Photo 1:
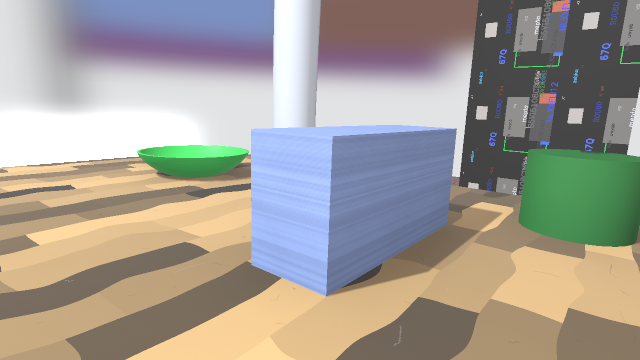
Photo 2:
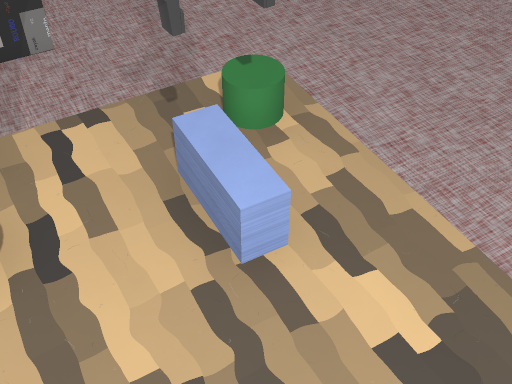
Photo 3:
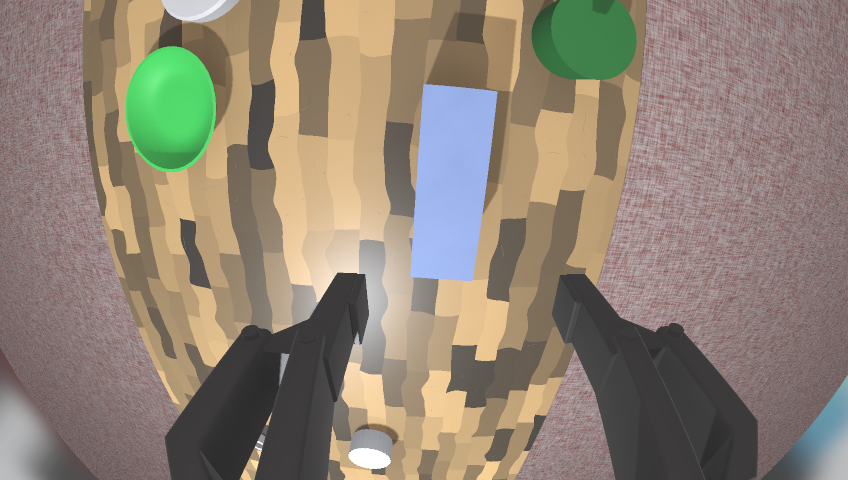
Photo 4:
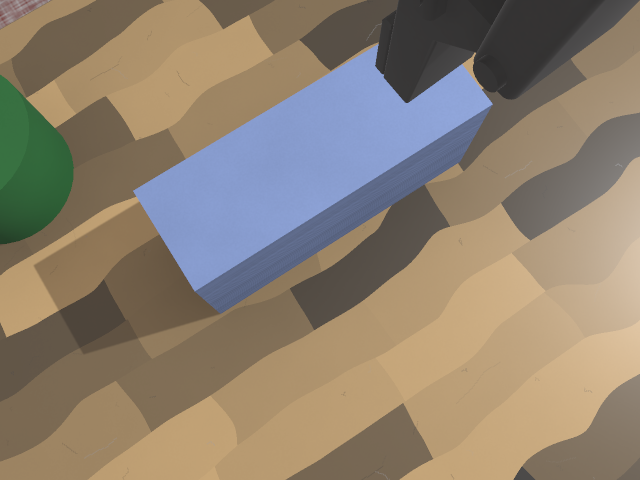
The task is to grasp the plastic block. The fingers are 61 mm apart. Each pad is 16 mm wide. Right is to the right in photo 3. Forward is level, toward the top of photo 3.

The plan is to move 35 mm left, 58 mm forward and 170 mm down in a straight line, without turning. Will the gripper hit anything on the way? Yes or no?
Yes
